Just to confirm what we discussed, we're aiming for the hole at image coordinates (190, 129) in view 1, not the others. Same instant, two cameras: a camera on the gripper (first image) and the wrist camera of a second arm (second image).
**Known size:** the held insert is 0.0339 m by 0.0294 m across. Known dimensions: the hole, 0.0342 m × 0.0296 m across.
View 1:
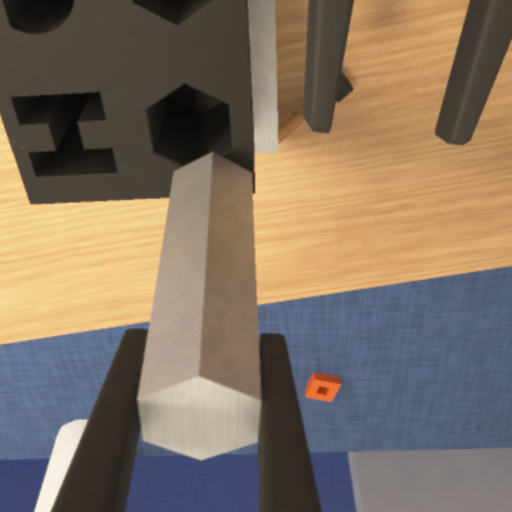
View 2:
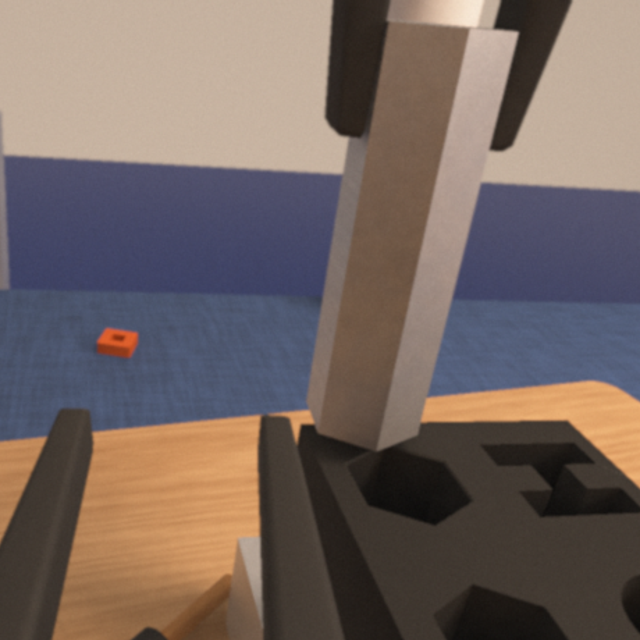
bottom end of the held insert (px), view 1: (212, 191)
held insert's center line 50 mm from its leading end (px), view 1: (208, 274)
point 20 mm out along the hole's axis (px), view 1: (186, 155)
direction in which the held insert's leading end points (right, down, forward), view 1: [0.00, -0.65, 0.76]
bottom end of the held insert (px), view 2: (360, 417)
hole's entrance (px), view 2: (407, 481)
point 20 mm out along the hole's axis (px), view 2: (424, 420)
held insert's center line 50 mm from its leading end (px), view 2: (392, 258)
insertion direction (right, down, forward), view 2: [-0.09, 0.88, 0.46]
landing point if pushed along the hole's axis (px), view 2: (356, 433)
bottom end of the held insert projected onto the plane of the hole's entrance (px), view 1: (213, 184)
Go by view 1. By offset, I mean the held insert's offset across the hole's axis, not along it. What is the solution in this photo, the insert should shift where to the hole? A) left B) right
A
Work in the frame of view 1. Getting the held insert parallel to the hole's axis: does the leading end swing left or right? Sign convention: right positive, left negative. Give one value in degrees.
+1
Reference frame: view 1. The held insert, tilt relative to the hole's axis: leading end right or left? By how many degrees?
left, 1°
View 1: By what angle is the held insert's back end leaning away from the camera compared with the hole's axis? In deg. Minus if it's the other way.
+1
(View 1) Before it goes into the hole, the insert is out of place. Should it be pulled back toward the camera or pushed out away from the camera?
Pulled back
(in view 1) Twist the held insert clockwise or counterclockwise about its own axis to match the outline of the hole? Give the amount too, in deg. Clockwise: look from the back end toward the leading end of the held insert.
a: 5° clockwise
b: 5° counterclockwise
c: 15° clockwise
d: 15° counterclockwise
b
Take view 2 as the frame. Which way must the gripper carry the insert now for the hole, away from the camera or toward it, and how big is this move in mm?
Toward the camera, 17.2 mm.
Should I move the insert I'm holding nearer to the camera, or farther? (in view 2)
I should move it nearer.
